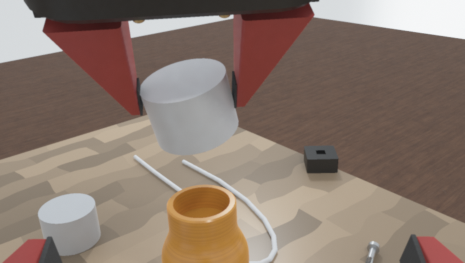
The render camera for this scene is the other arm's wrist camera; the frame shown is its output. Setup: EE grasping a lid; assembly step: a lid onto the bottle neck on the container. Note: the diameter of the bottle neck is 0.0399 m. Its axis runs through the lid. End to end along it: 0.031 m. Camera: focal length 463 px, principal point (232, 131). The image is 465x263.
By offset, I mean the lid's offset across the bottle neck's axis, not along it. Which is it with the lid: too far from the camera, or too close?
Too far from the camera, 4.6 mm.

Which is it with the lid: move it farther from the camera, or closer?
Move it closer to the camera, 4.6 mm.

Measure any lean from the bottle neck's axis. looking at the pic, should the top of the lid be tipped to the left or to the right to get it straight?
right

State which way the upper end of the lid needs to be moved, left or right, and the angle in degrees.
Right, 11 degrees

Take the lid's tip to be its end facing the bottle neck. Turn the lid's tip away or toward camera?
toward

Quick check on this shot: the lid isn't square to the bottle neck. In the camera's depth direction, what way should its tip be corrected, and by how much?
Toward the camera, 9°

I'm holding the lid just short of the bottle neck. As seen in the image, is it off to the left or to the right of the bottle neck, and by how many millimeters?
To the right, 1.0 mm

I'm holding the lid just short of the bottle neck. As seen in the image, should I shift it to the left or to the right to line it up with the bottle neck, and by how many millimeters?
To the left, 1.0 mm

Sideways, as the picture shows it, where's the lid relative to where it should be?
Too far right
